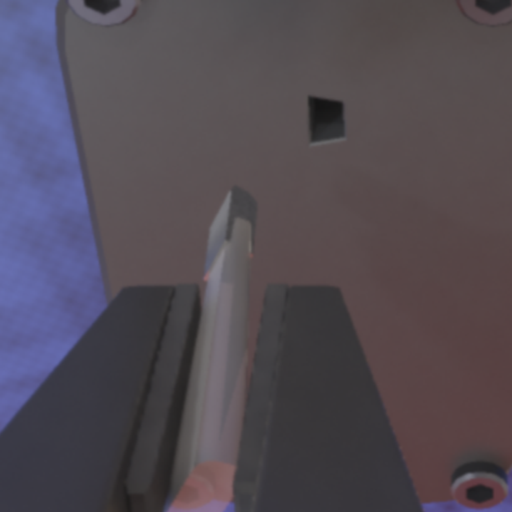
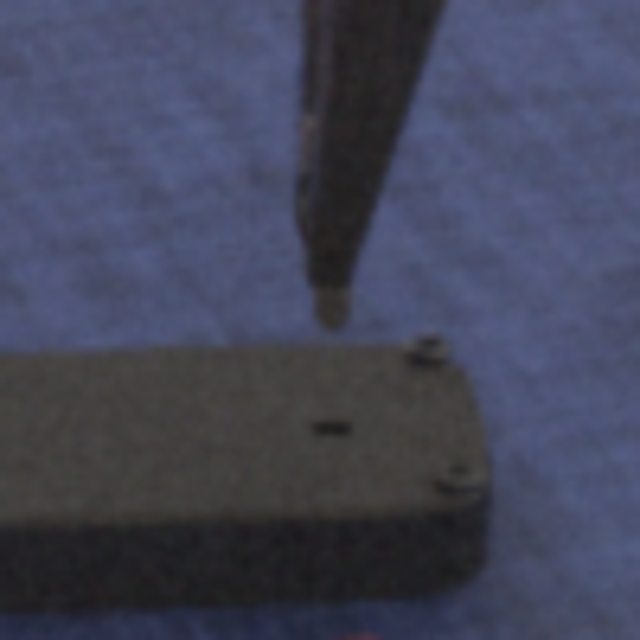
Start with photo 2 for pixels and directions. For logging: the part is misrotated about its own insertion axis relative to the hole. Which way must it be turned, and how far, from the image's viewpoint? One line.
counterclockwise 26 degrees
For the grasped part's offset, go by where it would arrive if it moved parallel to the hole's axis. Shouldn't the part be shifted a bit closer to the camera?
Yes
